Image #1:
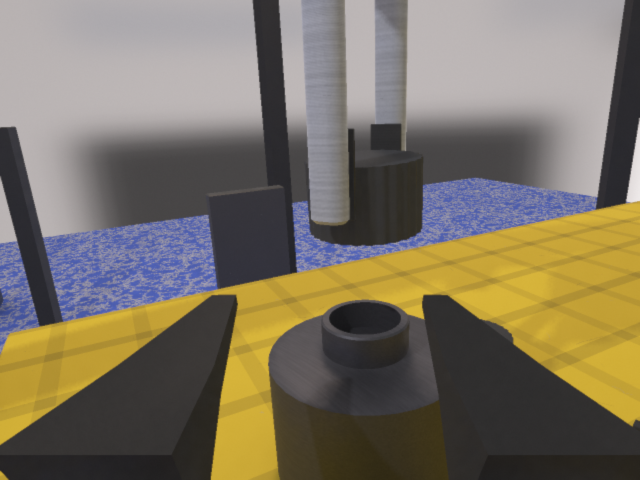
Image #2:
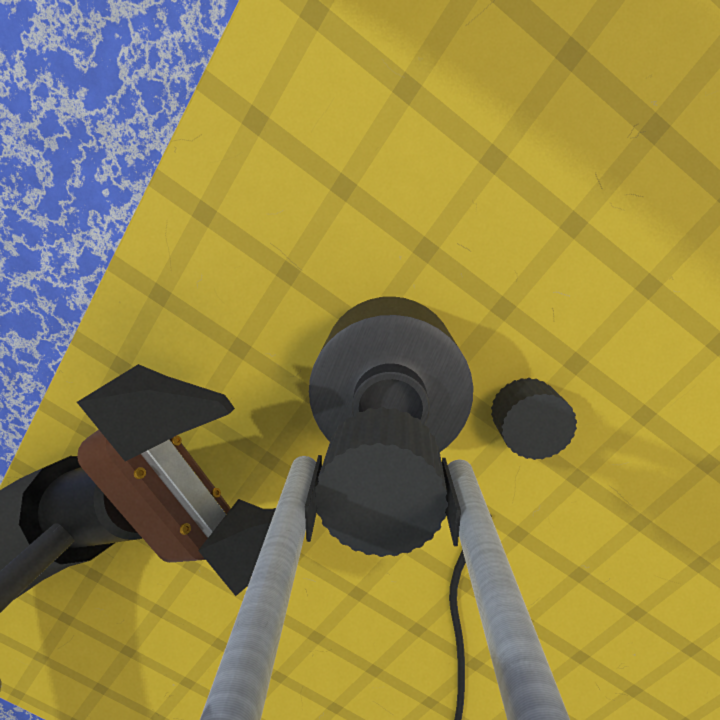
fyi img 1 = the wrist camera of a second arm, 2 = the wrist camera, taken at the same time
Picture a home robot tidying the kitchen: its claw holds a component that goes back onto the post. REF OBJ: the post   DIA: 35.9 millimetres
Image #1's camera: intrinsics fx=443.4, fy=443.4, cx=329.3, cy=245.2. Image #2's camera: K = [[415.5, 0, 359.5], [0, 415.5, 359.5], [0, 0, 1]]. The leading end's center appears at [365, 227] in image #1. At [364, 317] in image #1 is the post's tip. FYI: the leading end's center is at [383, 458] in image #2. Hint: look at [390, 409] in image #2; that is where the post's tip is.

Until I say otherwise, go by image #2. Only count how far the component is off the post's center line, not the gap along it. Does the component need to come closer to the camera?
Yes.
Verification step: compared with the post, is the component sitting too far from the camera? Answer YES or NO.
YES
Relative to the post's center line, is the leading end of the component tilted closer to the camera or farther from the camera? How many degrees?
Farther, 0.1 degrees
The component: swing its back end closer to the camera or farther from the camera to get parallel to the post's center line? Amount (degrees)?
Farther, 0.1 degrees
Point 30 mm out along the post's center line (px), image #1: [363, 247]
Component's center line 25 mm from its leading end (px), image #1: [363, 160]
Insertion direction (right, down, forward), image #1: [0.04, 0.95, 0.30]
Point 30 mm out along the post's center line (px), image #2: [391, 441]
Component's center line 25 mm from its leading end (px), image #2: [380, 500]
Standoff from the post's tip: 38.9 mm
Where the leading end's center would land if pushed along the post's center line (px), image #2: [383, 413]
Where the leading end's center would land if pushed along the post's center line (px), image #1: [367, 321]
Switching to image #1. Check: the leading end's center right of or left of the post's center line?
Right
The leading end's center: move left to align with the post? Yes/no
Yes
